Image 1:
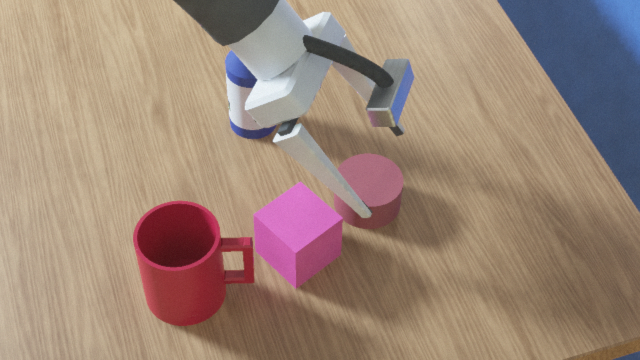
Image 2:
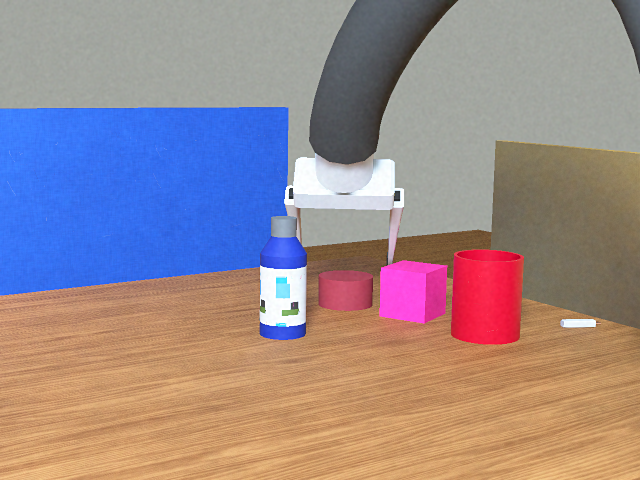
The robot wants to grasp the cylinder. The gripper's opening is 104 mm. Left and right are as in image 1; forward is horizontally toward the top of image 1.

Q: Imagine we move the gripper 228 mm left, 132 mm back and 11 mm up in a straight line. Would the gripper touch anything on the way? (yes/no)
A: yes
